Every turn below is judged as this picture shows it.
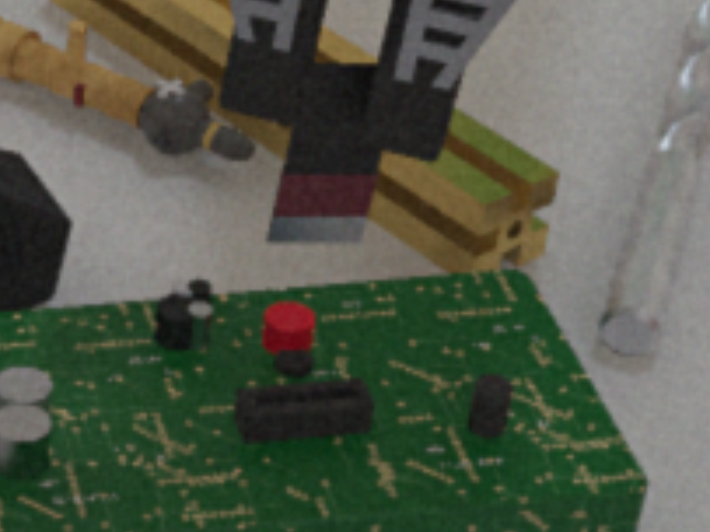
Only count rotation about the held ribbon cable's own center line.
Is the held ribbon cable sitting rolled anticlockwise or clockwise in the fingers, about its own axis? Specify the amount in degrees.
29° anticlockwise
